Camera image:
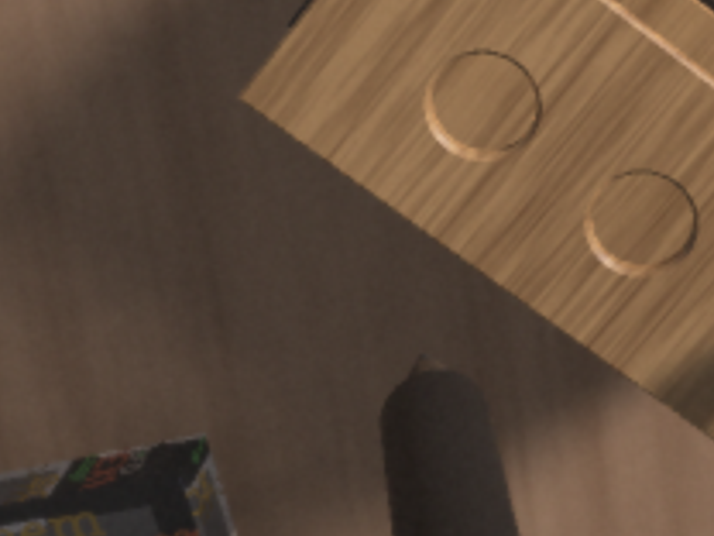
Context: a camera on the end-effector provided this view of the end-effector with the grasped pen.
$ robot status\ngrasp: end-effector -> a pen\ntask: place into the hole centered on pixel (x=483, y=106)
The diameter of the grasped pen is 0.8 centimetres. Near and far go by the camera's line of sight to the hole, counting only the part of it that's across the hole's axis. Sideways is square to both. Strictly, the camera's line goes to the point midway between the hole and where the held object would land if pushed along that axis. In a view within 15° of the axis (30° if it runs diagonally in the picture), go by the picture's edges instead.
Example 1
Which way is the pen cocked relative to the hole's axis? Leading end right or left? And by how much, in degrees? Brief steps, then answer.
Leading end at [424, 357]
20 mm back along its center line: [447, 492]
If it were straight, that would be at [377, 491]
The difference has a component of 66.2 px right
At about 14.66 px/mm, that's 66.2 / 14.66 = 4.5 mm
Its back end leans asin(4.5 / 20) = 13° that way, so its leading end points left
Answer: 13° left

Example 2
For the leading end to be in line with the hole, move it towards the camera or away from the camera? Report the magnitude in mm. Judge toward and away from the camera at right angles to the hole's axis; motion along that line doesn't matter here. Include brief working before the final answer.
Leading end at [424, 357], hole at [483, 106]
Gap along the axis ≈ 38.6 mm
Pushed straight in, it lands at [484, 185]
Its miss has a component of 74.0 px away from the camera
Scale that way ≈ 9.33 px/mm
Offset = 74.0 / 9.33 = 7.9 mm
Answer: 7.9 mm towards

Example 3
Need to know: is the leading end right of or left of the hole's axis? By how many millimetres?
2.9 mm right
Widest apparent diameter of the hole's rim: 107 px
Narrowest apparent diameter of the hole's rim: 100 px
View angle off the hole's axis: 19°
